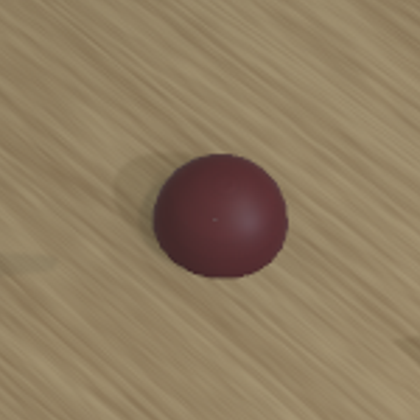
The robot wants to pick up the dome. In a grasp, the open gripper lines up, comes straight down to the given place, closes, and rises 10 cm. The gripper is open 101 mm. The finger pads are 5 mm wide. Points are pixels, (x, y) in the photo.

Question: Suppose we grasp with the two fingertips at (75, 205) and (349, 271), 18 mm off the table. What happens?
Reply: It slips out as the fingers close.
